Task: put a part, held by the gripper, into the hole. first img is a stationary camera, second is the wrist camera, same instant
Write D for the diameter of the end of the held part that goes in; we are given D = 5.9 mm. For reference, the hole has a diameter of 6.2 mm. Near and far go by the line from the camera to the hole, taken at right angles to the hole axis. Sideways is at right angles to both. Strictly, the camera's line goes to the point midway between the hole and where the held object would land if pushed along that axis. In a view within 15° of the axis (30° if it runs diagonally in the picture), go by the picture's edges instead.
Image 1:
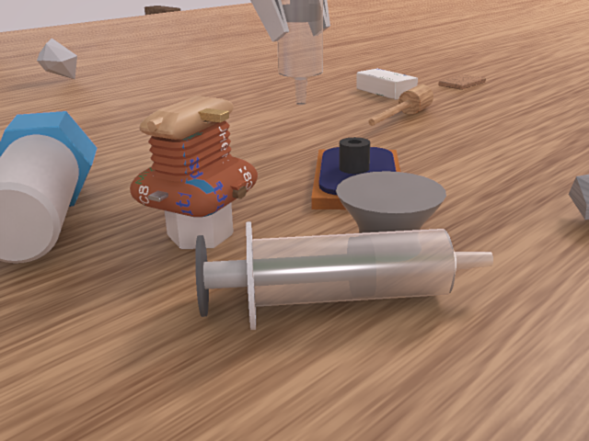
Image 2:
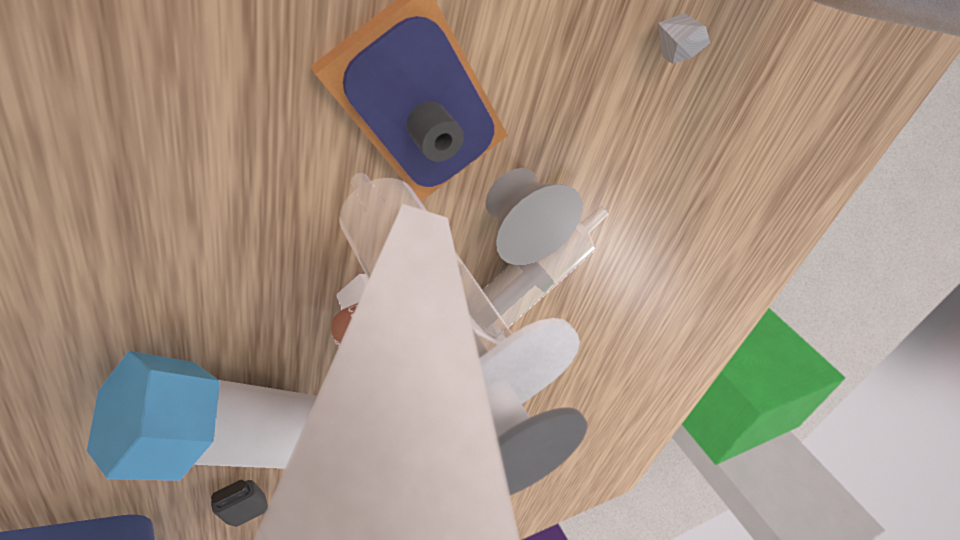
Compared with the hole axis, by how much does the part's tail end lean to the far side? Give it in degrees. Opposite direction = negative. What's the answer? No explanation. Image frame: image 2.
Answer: 0
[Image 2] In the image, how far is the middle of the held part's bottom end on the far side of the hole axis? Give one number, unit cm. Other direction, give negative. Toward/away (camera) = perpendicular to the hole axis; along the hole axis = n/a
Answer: -1.74
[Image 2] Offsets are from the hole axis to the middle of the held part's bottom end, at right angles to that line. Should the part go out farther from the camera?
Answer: Yes
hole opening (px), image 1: (354,141)
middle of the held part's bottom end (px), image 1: (301,103)
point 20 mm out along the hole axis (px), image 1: (355,98)
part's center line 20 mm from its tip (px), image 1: (300,61)
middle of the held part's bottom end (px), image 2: (359,180)
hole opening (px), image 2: (443,141)
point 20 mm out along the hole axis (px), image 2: (472,177)
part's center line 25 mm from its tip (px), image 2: (393,235)
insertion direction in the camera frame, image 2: [-0.46, -0.65, 0.61]
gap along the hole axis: 1.28 cm
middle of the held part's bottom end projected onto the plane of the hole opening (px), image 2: (344,155)
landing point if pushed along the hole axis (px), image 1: (301,129)
